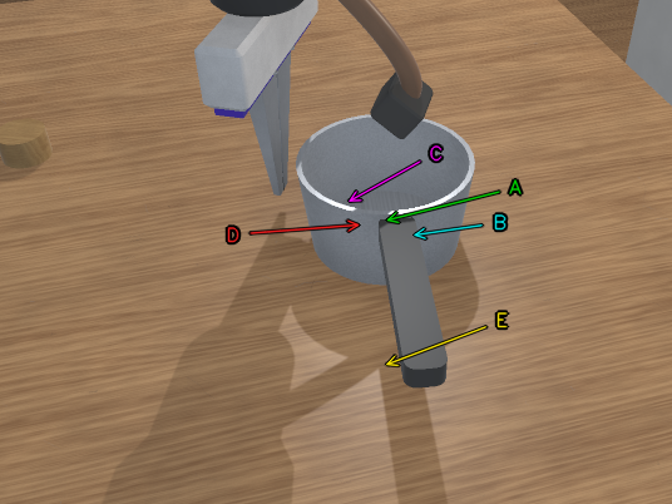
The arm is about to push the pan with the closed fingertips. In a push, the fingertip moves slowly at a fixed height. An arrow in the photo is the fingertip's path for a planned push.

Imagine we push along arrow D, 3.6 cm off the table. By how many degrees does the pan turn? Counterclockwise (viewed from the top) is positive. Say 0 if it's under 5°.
9
